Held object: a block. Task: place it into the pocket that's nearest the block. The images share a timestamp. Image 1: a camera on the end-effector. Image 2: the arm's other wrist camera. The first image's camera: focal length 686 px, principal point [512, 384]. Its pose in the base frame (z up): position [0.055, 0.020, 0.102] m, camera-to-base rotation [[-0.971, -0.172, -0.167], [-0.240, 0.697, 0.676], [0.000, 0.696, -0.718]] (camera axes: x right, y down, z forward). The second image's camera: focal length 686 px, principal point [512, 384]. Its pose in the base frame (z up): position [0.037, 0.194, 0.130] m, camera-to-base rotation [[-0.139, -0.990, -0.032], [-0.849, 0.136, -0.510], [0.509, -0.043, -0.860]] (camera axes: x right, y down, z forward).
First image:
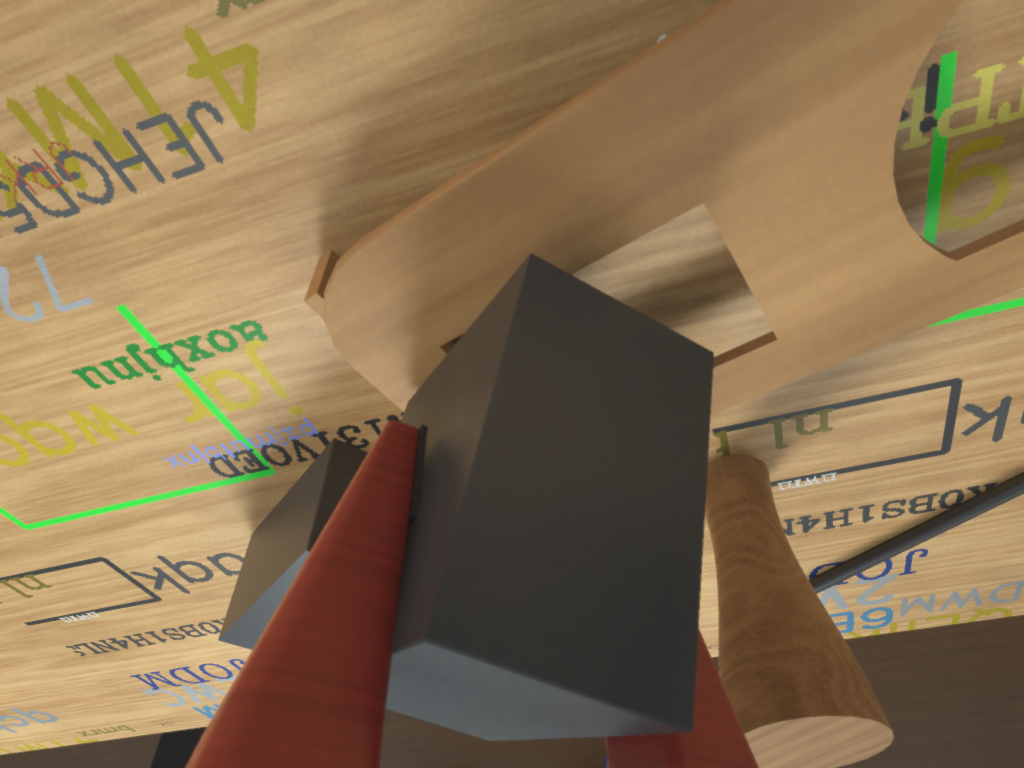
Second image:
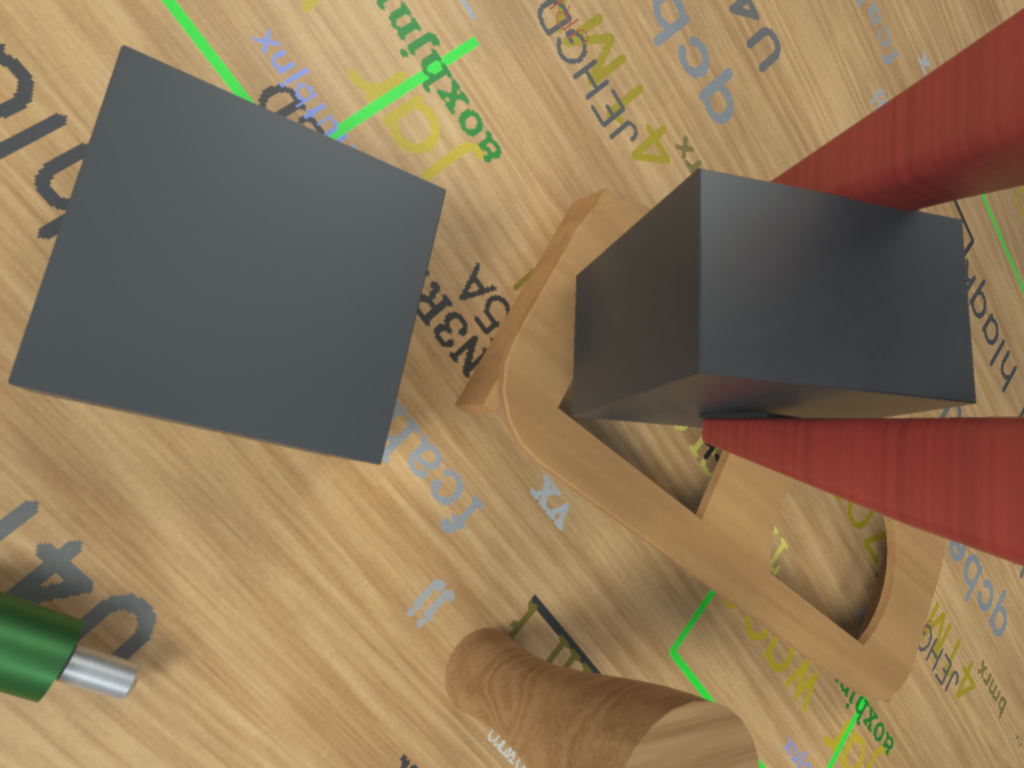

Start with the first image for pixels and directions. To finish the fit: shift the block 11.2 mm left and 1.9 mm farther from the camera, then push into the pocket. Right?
Not yet. That move goes the wrong way. Tilt the block's tail end 13° right and 9° closer to the camera, pivoting on its leading end. Twist it 27° clockwise, as seen from its tail end. Shift the block 11.2 mm right and 1.9 mm farther from the camera. Then push it straight in.
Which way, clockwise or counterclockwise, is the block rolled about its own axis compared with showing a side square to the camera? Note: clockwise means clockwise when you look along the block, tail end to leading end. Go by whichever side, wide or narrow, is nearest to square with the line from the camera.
Clockwise
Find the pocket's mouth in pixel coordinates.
[607, 343]
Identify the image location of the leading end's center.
[541, 379]
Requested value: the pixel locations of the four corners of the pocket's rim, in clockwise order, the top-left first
[439, 346], [703, 202], [777, 339], [538, 445]
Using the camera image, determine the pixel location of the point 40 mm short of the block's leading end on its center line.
[482, 635]
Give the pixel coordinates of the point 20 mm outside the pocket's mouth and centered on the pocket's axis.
[621, 432]
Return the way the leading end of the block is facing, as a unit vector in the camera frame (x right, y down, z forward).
[0.21, -0.80, 0.56]
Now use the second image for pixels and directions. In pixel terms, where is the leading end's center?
[676, 356]
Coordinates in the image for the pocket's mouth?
[662, 408]
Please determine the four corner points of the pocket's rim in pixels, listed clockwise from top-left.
[619, 289], [748, 408], [701, 519], [557, 407]
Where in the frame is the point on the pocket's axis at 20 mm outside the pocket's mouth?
[732, 406]
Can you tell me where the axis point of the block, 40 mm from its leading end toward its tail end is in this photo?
[804, 304]
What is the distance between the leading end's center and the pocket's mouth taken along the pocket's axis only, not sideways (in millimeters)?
9.0 mm
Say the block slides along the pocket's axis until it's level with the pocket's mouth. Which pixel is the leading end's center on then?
[647, 360]
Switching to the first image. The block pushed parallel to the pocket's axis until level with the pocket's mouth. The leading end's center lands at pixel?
[539, 341]
